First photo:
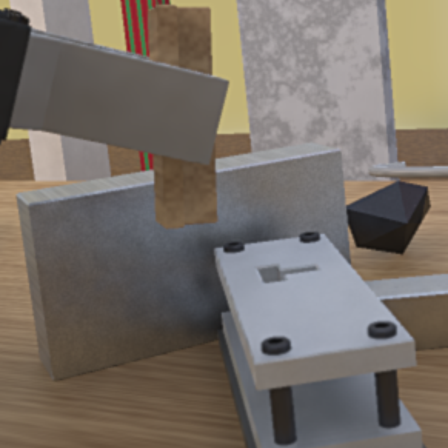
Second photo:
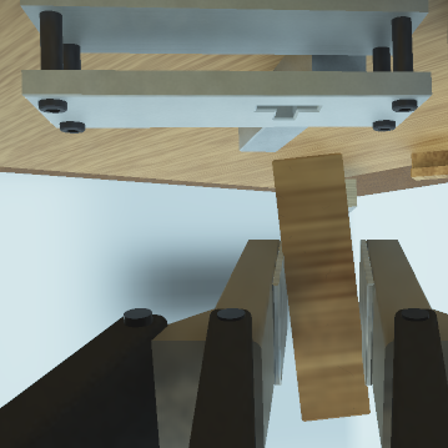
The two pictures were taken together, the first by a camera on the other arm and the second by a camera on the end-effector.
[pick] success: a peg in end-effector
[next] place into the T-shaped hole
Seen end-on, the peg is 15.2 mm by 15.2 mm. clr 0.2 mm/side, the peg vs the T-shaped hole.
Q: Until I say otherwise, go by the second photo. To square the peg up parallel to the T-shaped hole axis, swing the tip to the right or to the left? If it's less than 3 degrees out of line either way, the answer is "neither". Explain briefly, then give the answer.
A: Tip at (307, 158)
50 mm back along its center line: (331, 376)
If it were straight, that would be at (314, 381)
The difference has a component of 17.6 px to the right
At about 4.42 px/mm, that's 17.6 / 4.42 = 4.0 mm
Its tail end leans asin(4.0 / 50) = 5° that way, so its tip points to the left
Final answer: Right

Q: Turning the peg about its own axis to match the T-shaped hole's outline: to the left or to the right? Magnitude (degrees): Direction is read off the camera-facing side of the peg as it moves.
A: Right, 8 degrees

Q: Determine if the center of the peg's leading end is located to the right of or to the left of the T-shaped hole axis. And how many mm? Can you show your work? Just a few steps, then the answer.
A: Tip at (307, 158), T-shaped hole at (286, 113)
Gap along the axis ≈ 16.2 mm
Pushed straight in, it lands at (304, 87)
Its miss has a component of 19.3 px to the right
Scale that way ≈ 4.12 px/mm
Offset = 19.3 / 4.12 = 4.7 mm
Final answer: Right, 4.7 mm

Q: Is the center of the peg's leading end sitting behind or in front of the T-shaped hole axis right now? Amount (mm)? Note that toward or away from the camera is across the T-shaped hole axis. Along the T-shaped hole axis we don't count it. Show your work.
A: The second photo: tip at (307, 158), T-shaped hole at (286, 113)
The first photo: tip at (188, 223), T-shaped hole at (288, 270)
Let g be the gap along the axis, d the offset away from the second photo's camera, and s the offset to the right in the second photo
s ≈ 4.7 mm
In the second photo it looks 10.1 mm out along the axis: 0.97 g + 0.22 d = 10.1
In the first photo it looks -25.7 mm across the axis (right is positive): 0.97 d - 0.24 s = -25.7
Solving: g = 16.2 mm, d = -25.3 mm
Final answer: In front, 25.3 mm

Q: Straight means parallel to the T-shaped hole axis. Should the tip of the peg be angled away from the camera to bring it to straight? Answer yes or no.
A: yes
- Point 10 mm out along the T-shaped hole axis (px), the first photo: (285, 235)
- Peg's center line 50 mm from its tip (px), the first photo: (181, 36)
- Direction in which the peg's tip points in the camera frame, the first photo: [0.03, 1.00, 0.07]
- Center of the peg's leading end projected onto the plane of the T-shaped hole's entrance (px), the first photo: (194, 281)
